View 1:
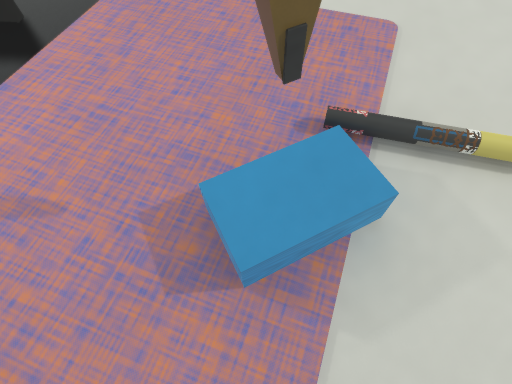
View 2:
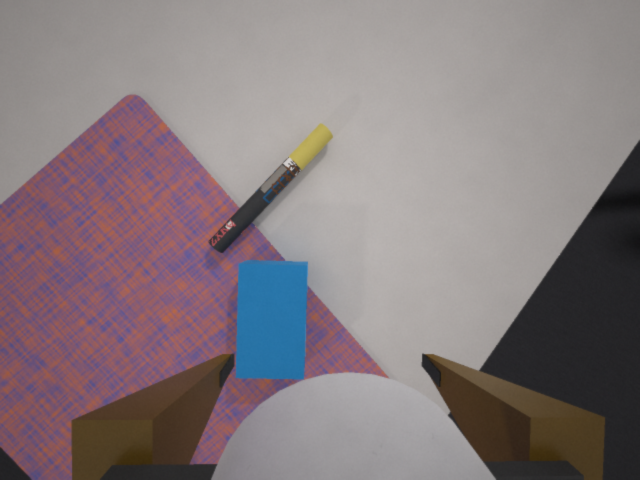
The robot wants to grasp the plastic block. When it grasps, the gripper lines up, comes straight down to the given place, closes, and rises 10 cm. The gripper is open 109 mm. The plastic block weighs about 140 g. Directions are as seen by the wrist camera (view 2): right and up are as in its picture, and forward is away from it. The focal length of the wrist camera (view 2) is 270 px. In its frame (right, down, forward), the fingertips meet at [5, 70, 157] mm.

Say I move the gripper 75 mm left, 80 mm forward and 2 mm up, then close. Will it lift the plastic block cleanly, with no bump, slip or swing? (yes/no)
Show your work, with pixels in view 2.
Open fingertips: [177, 316] and [302, 317]
Their height above the table: 9 mm
Way in: a finger hits the plastic block at [302, 320].
Answer: no

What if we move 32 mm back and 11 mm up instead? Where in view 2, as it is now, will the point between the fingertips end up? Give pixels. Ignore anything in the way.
[331, 366]

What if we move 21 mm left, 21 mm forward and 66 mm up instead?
[295, 245]
